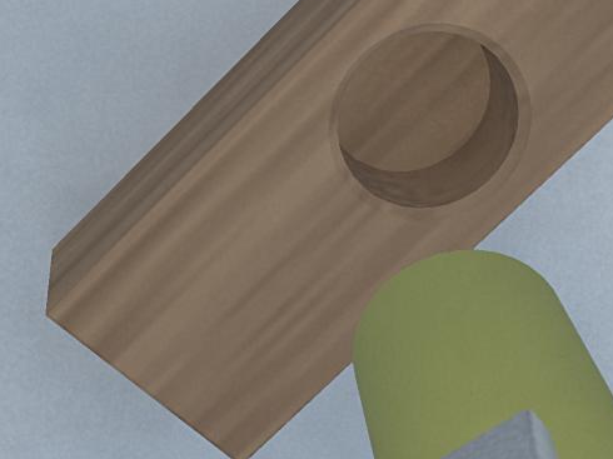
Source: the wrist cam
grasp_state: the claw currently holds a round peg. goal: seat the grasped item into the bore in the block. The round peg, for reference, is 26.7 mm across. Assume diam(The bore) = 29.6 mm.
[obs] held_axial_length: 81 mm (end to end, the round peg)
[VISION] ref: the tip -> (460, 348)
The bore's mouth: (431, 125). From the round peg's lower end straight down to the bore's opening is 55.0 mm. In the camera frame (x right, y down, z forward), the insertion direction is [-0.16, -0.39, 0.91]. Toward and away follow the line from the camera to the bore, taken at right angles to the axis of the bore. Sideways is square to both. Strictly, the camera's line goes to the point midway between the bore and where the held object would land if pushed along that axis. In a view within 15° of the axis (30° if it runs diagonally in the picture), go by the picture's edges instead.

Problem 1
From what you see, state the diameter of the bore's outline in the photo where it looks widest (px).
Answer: 187 px

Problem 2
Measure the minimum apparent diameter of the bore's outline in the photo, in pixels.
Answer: 171 px

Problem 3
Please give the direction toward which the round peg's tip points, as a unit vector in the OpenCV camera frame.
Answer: [-0.11, -0.42, 0.90]

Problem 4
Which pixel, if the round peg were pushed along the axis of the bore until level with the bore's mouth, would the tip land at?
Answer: (377, 188)

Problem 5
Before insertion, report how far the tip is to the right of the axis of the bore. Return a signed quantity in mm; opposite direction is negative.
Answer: -12.4

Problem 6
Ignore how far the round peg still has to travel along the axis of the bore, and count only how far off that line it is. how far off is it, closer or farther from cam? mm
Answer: farther, 4.5 mm

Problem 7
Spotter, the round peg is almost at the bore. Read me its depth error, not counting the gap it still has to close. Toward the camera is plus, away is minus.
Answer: -4.5 mm

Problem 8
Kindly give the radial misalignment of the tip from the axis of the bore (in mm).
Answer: 13.2 mm
